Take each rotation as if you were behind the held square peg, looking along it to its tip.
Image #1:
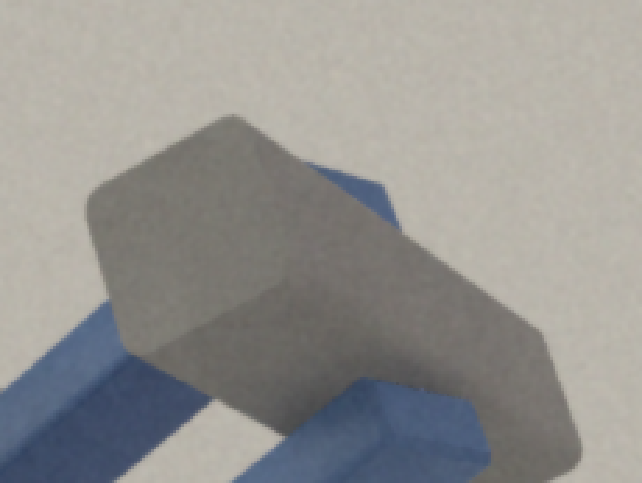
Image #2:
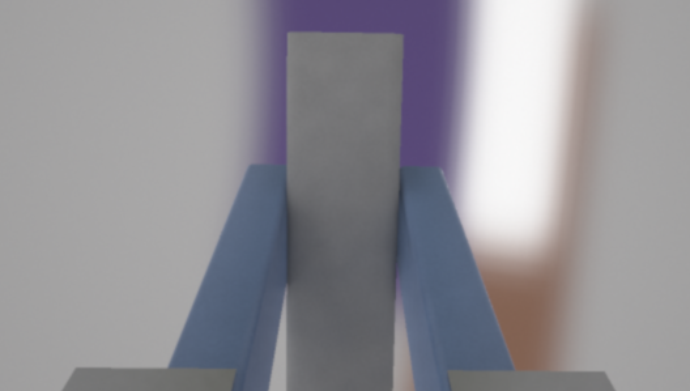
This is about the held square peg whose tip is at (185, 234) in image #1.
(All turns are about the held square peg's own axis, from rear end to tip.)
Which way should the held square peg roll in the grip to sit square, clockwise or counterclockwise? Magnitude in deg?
3 degrees clockwise
